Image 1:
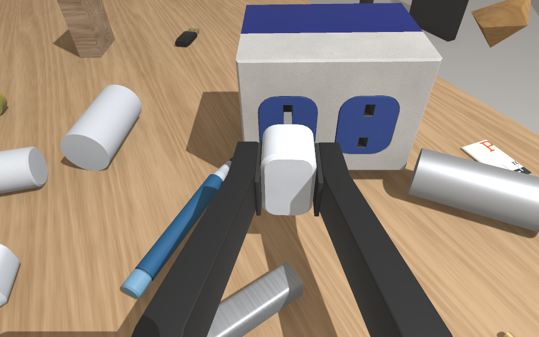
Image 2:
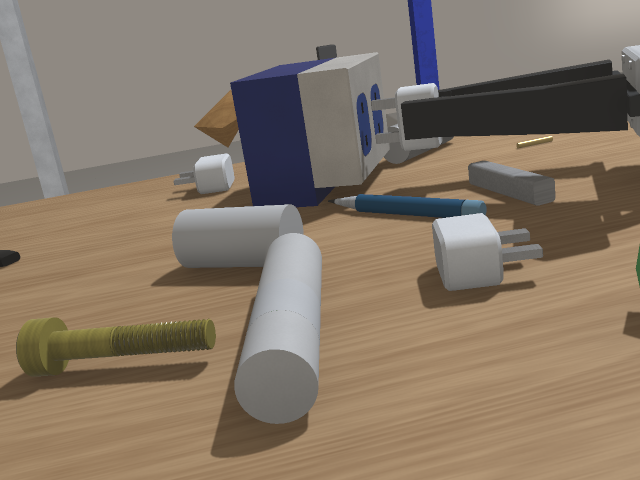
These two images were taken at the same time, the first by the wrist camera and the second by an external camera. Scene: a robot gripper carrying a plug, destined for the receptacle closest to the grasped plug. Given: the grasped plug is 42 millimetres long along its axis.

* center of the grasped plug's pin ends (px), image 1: [287, 133]
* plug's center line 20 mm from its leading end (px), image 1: [287, 157]
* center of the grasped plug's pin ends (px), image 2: [374, 122]
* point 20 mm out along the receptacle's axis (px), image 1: [288, 150]
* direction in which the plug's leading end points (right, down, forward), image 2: [-0.95, 0.06, 0.31]
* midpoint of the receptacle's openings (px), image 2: [364, 124]
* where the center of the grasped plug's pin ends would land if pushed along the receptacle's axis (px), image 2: [364, 123]
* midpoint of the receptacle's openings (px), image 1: [287, 127]

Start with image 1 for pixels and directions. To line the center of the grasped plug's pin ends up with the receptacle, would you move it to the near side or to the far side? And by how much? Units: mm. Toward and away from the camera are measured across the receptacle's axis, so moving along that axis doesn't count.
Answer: far side, 0.9 mm
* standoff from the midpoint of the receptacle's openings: 6.6 mm
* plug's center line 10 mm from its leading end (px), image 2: [388, 120]
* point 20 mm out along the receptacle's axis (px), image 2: [394, 121]
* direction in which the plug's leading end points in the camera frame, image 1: [0.03, -0.68, 0.74]
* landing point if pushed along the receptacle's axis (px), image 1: [286, 126]

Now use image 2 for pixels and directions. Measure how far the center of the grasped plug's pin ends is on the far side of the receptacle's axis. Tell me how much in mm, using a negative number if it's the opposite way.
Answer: -0.5
